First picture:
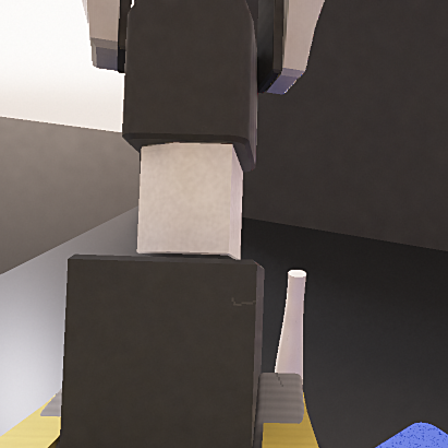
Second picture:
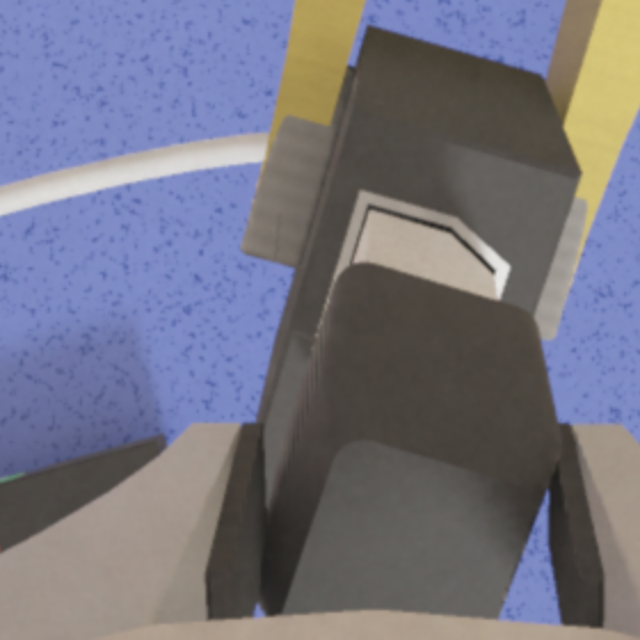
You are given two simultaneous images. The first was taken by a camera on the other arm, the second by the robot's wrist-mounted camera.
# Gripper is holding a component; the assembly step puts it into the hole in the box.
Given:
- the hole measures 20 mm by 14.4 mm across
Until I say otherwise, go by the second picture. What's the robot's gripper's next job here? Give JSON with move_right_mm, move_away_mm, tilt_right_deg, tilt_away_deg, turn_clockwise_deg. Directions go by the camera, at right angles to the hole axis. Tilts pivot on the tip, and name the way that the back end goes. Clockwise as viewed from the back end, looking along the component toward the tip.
{"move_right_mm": 0.1, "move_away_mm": -0.1, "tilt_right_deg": 0, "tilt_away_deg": -1, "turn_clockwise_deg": -1}

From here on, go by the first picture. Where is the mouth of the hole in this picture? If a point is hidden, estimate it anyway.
(190, 261)

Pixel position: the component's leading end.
(191, 257)

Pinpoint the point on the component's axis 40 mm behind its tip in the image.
(201, 13)

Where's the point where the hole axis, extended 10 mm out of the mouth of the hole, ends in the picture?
(193, 198)

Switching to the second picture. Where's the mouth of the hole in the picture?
(408, 312)

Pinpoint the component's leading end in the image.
(407, 315)

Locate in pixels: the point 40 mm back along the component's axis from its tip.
(404, 565)

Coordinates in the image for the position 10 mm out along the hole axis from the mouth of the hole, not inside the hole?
(408, 357)

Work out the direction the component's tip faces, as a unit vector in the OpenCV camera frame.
[0.04, -0.22, 0.97]

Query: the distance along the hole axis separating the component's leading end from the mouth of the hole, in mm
0.6 mm

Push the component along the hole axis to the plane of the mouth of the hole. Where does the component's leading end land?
(407, 312)

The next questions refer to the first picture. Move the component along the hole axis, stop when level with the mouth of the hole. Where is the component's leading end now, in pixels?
(191, 261)

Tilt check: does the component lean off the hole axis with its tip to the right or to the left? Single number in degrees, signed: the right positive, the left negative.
0
